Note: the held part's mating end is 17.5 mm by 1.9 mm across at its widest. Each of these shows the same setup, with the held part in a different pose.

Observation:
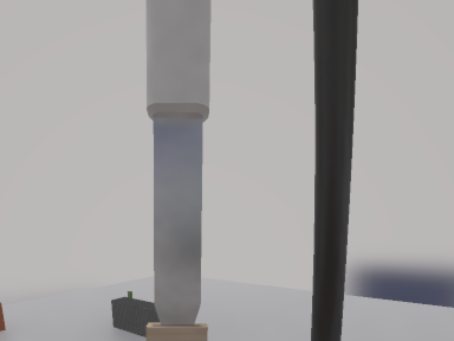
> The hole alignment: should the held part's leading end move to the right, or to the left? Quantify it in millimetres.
0.1 mm left

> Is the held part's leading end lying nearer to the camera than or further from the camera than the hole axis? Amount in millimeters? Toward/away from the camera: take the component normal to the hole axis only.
0.4 mm nearer

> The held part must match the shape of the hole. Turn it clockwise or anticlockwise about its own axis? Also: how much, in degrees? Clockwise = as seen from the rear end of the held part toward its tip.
0°
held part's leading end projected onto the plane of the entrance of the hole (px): (177, 325)

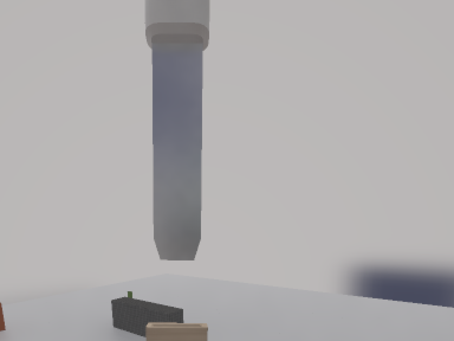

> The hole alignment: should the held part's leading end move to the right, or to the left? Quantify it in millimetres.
0.0 mm

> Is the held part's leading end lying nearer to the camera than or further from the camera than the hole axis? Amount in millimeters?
0.0 mm

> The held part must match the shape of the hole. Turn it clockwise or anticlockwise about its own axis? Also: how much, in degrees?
0°
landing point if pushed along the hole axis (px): (177, 325)

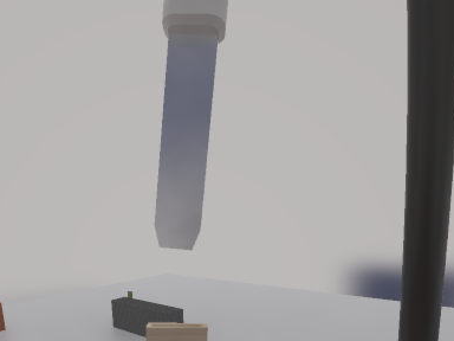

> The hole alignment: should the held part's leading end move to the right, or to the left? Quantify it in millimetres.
0.6 mm right

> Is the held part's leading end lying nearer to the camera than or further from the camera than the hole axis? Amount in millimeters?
2.3 mm further

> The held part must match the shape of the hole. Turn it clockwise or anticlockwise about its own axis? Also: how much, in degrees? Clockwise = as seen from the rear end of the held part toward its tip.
7° anticlockwise
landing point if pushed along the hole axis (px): (175, 323)

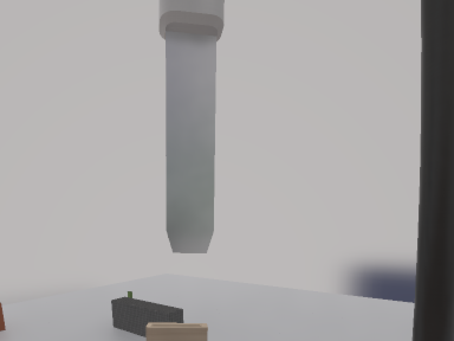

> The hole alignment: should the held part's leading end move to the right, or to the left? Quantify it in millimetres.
4.6 mm left

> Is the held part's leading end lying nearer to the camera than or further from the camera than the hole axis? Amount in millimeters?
0.7 mm nearer

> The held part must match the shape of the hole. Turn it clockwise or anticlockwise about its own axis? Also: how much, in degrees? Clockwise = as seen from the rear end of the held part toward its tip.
8° clockwise
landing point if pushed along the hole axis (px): (189, 325)
